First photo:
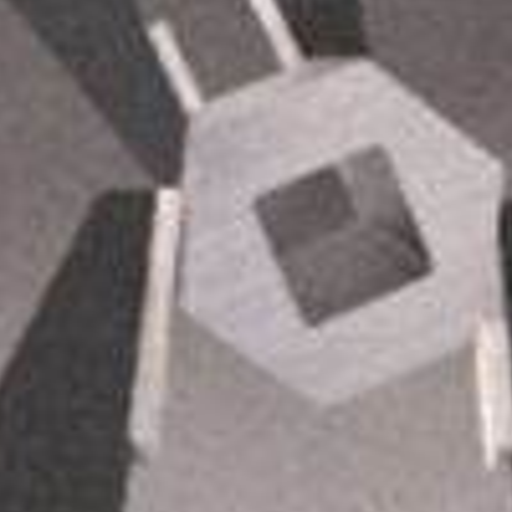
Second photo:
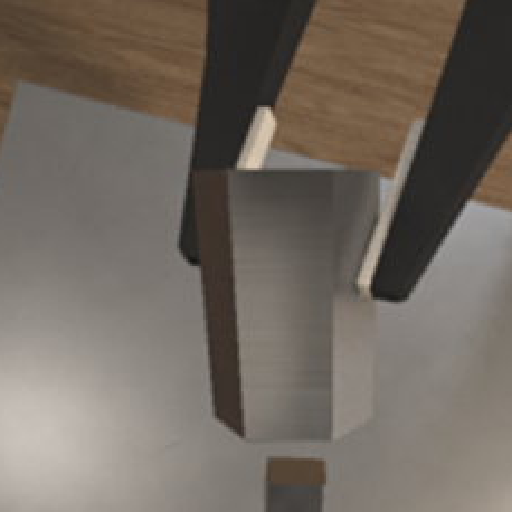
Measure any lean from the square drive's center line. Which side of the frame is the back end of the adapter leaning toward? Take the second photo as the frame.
Left

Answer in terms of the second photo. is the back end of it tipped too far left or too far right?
left

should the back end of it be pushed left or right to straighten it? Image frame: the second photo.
right

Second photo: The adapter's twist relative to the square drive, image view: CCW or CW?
CW

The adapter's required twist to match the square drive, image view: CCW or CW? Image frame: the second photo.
CCW

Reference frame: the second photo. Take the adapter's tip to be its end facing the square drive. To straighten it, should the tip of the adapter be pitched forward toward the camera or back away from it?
The tip should be pitched back away from the camera.

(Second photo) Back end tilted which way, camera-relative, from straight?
Away from the camera.

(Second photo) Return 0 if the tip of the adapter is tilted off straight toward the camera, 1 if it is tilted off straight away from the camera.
0

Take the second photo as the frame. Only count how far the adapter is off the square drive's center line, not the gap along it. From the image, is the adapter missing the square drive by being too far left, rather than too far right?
Yes

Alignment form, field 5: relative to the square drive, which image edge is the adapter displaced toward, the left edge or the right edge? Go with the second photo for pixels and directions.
Left edge
